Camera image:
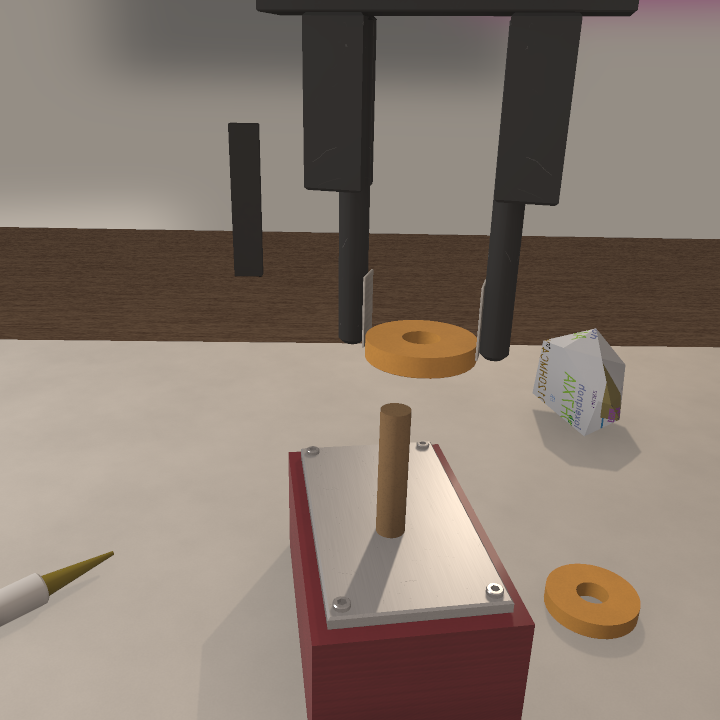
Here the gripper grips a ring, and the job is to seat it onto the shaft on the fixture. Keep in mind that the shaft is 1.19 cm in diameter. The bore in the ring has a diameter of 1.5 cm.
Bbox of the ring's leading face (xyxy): [364, 338, 475, 378]
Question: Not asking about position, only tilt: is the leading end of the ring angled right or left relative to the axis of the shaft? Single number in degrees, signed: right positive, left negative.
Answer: 0
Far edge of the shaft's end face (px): (396, 403)
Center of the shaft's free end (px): (396, 409)
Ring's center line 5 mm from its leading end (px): (420, 345)
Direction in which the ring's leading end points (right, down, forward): [-0.02, 0.93, 0.37]
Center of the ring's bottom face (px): (420, 357)
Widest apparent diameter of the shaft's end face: 31 px
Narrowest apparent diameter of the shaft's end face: 13 px
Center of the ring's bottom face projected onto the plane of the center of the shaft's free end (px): (418, 395)
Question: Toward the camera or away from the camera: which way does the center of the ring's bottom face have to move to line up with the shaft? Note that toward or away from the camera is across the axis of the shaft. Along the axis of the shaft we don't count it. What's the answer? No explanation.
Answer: Toward
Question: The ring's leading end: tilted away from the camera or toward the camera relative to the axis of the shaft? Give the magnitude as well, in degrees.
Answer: 0 degrees
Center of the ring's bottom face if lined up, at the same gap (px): (397, 370)
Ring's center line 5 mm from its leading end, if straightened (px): (420, 345)
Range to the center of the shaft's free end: 26.7 cm
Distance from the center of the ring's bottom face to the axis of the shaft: 16.7 mm
